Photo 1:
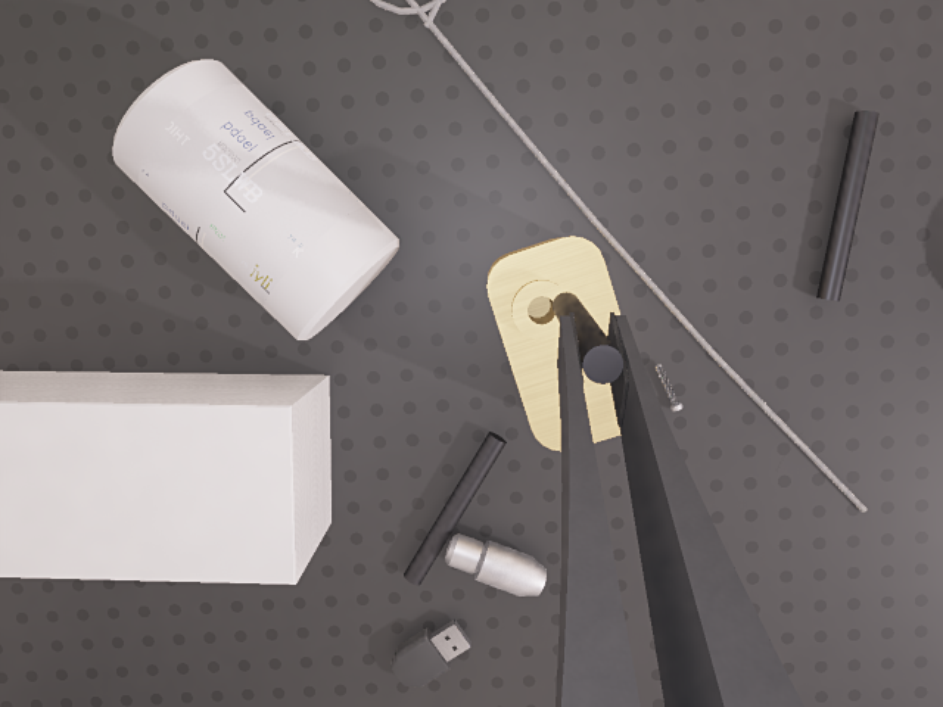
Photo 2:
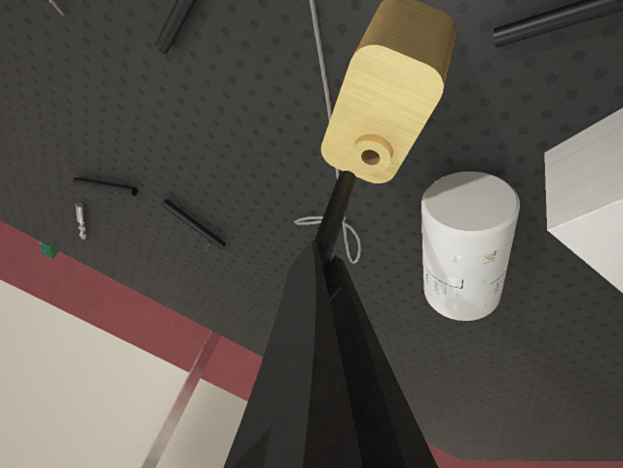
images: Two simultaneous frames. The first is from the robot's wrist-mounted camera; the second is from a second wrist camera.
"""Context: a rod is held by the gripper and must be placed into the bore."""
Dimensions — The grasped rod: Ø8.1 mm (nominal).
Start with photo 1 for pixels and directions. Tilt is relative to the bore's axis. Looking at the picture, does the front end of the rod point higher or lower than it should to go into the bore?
higher

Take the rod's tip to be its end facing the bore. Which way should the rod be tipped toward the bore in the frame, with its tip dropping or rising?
dropping

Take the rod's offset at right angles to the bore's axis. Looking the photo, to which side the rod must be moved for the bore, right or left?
Left

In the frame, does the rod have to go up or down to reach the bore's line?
It has to go down in the frame.

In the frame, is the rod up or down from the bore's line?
It's up from the line in the frame.
